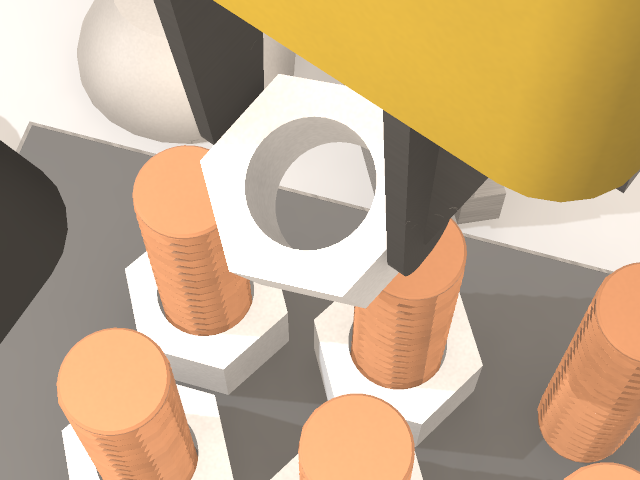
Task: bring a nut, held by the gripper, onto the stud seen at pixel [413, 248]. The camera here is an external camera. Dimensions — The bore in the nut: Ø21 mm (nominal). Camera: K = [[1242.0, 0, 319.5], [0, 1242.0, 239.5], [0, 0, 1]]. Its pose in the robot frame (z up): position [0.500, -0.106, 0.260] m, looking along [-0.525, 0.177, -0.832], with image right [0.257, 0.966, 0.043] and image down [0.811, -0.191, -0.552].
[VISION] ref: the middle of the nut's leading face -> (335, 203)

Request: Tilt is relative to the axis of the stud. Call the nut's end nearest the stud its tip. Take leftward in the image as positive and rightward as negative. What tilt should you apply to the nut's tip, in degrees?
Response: 13°
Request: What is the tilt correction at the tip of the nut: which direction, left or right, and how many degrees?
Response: Left, 13°
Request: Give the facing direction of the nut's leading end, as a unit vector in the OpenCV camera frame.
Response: [0.25, 0.16, 0.96]
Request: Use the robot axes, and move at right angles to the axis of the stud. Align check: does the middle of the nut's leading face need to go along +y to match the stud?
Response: Yes
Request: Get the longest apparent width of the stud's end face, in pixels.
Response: 102 px
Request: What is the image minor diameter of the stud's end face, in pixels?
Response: 91 px
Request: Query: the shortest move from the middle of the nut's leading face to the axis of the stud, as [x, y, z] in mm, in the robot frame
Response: [4.5, 13.4, 0.4]
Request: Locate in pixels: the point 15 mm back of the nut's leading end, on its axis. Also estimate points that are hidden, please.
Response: (313, 185)
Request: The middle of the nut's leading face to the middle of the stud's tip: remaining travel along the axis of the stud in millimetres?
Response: 16 mm
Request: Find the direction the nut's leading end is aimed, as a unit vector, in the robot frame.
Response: [-0.31, 0.38, -0.87]
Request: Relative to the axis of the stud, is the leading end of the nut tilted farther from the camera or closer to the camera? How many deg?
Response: Farther, 18°
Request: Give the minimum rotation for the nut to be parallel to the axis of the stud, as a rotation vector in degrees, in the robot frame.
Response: [-18, -12, 1]
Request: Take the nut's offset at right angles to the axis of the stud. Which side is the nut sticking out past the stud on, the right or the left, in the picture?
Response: left
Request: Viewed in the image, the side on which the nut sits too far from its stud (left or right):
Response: Left
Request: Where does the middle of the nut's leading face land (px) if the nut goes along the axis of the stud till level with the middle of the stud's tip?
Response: (334, 244)
